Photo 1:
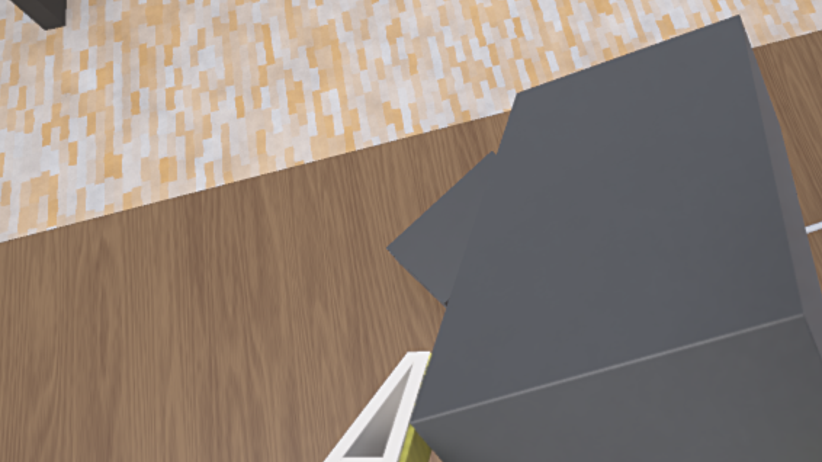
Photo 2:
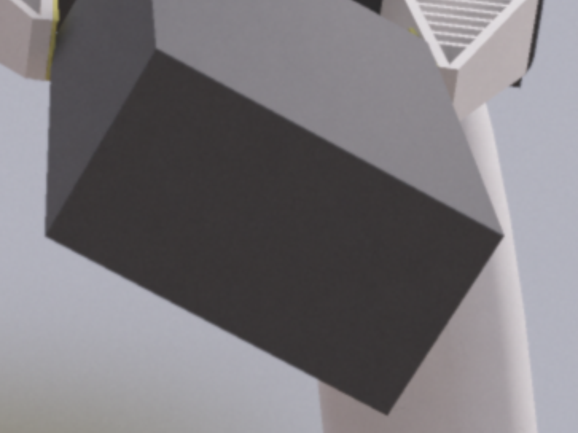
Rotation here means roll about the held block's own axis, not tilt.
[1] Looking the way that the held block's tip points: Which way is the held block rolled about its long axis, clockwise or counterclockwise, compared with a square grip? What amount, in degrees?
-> 22° counterclockwise
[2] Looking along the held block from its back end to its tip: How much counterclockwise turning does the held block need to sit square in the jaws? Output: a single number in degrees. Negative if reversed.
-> -22
